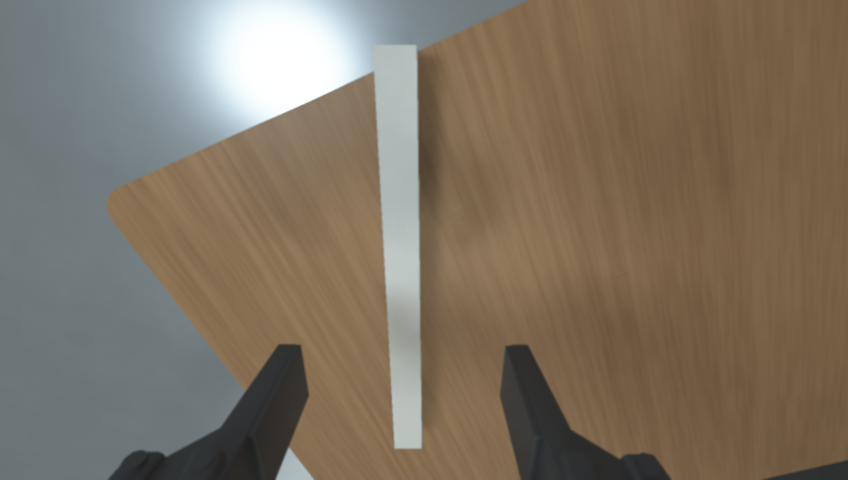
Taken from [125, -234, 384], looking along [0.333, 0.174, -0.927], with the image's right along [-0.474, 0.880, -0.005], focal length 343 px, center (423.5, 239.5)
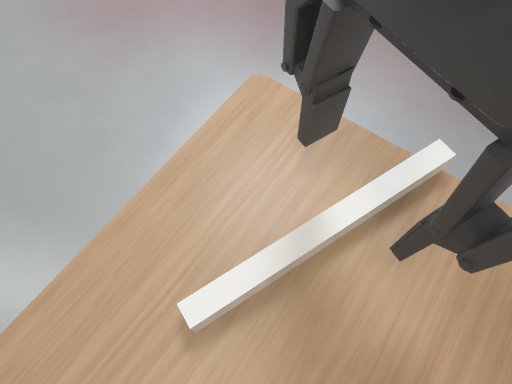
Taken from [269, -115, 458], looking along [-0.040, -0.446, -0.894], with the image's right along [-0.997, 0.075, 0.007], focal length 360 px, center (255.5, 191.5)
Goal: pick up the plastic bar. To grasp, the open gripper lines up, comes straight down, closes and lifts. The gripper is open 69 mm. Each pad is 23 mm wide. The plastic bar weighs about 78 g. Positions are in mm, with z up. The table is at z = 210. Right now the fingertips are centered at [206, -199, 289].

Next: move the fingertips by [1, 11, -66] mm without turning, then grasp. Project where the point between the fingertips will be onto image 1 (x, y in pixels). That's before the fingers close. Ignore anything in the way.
[429, 290]

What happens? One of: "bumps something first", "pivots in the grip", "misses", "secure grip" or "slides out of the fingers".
secure grip

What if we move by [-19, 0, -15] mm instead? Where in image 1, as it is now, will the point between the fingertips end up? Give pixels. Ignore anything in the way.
[429, 305]

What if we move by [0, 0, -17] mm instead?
[406, 339]

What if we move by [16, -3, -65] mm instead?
[392, 300]

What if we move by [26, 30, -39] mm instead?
[438, 372]

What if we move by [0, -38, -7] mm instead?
[307, 315]

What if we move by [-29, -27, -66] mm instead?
[388, 209]

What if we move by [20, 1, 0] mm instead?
[381, 409]

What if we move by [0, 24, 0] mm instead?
[463, 395]
